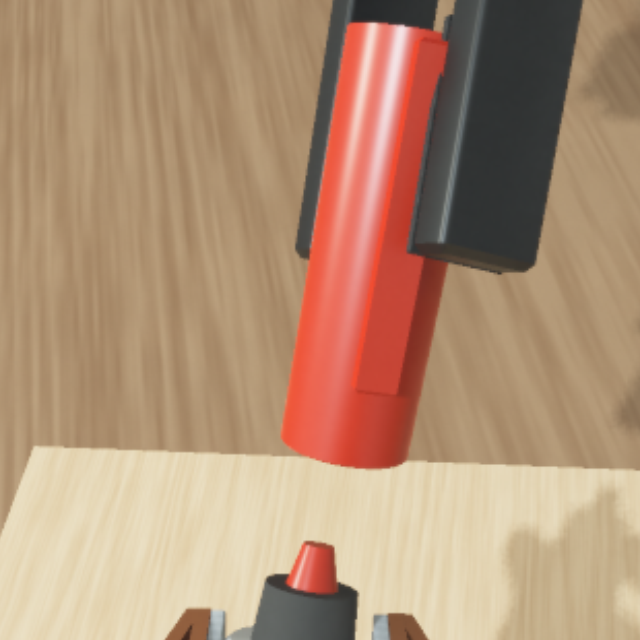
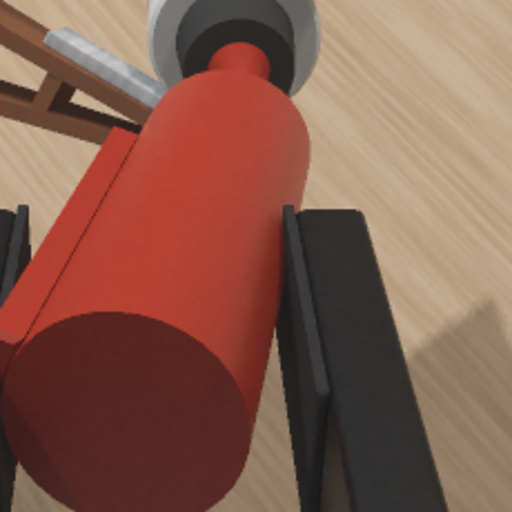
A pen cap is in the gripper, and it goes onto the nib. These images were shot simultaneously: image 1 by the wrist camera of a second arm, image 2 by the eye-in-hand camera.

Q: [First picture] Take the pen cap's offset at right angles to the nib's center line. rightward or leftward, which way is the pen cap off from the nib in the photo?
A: rightward
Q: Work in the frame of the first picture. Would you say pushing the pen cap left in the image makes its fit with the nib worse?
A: No
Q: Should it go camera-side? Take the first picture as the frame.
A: No.
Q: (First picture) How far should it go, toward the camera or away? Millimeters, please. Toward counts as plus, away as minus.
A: -2.1 mm
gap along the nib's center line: 14.4 mm
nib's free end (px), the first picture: (318, 544)
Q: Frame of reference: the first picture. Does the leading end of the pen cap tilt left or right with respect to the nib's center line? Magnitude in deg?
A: 1.0 degrees left
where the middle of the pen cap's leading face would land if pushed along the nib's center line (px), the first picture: (327, 549)
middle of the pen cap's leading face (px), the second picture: (227, 148)
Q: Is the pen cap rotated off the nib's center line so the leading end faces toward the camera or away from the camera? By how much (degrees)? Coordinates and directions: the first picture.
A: 11.9 degrees away
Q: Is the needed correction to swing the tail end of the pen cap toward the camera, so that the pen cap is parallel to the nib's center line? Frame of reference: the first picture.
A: no
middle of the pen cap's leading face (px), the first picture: (343, 447)
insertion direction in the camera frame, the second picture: [0.00, -0.50, 0.86]
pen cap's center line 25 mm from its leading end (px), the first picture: (377, 266)
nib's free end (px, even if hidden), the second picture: (241, 92)
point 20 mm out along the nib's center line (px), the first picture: (341, 405)
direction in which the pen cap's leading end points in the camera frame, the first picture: [-0.16, 0.94, 0.31]
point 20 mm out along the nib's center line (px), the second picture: (253, 173)
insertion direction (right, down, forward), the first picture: [-0.16, 0.98, 0.11]
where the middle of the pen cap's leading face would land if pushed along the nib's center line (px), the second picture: (221, 92)
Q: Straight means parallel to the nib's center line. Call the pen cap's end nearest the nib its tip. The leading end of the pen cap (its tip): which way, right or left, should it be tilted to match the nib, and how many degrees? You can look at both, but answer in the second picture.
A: Left, 9.9°
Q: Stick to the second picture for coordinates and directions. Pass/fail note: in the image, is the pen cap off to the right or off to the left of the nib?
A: Off to the left
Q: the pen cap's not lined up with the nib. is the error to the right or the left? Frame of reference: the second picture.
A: to the left
